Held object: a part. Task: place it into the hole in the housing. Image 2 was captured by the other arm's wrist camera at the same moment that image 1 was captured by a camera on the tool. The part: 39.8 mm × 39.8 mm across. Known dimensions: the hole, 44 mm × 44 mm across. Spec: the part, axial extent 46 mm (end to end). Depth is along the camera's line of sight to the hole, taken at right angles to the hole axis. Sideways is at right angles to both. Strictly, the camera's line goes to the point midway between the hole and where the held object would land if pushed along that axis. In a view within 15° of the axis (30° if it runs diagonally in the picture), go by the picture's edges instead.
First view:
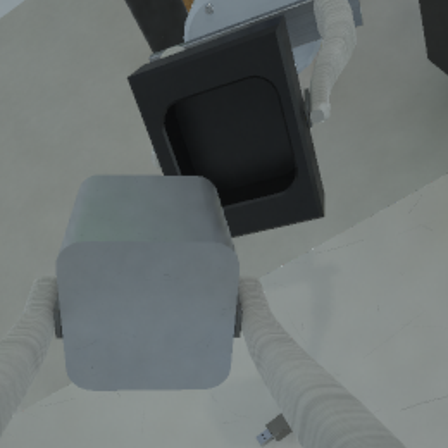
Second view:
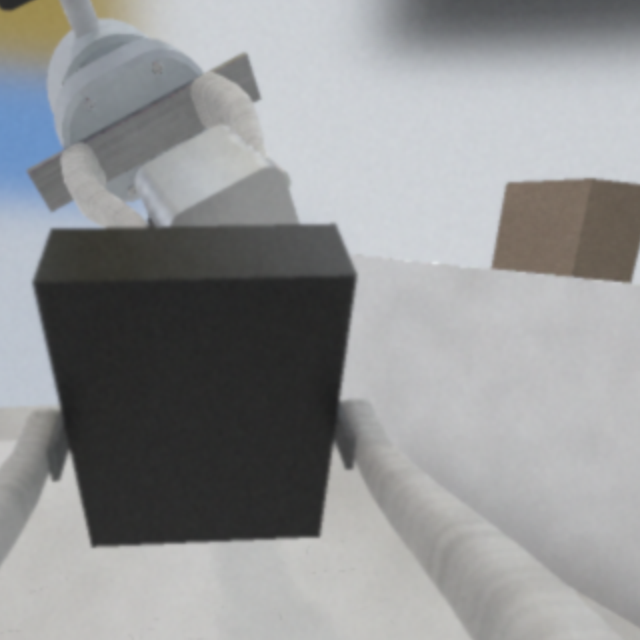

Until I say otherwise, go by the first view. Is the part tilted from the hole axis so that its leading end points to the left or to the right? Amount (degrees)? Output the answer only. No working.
12° left
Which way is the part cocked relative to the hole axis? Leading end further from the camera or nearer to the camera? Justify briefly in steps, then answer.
Leading end at (148,241)
30 mm back along its center line: (148,288)
If it were straight, that would be at (118,294)
The difference has a component of 16.4 px nearer to the camera
At about 3.14 px/mm, that's 16.4 / 3.14 = 5.2 mm
Its back end leans asin(5.2 / 30) = 10° that way, so its leading end points further from the camera
=> further
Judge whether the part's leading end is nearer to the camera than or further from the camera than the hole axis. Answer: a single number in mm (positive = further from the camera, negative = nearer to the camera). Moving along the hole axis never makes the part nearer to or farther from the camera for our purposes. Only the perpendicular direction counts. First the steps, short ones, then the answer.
The first view: leading end at (148,241), hole at (229,149)
The second view: leading end at (243,247), hole at (197,366)
Let g be the gap along the axis, d the offset away from the first view's camera, and s the offset to the right in the first view
s ≈ -10.3 mm
In the first view it looks 33.3 mm out along the axis: 0.34 g + 0.94 d + 0.06 s = 33.3
In the second view it looks 37.3 mm out along the axis: 0.57 g - 0.58 d - 0.58 s = 37.3
Solving: g = 67.0 mm, d = 11.8 mm
=> +11.8
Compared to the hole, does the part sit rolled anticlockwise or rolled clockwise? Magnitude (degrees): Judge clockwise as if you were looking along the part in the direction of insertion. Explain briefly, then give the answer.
Across its leading end, its midline runs from (81,240) to (214,241)
Matched to the hole, that would run from (87,262) to (211,218)
So it's rolled about 21° clockwise
=> 21° clockwise
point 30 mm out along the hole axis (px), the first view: (216,178)
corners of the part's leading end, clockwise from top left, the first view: (76,174), (218,176), (211,299), (85,299)
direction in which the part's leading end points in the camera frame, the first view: [-0.06, -0.53, 0.84]
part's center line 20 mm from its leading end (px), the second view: (223,223)
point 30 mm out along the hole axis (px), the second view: (195,304)
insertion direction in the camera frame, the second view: [0.07, 0.68, -0.73]
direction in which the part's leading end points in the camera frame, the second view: [0.33, 0.63, -0.70]
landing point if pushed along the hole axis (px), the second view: (262,368)
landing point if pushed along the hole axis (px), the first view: (192,162)
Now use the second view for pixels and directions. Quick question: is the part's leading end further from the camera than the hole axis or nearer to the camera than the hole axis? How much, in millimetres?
2.3 mm further
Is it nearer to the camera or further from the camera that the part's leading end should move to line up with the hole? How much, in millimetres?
2.3 mm nearer
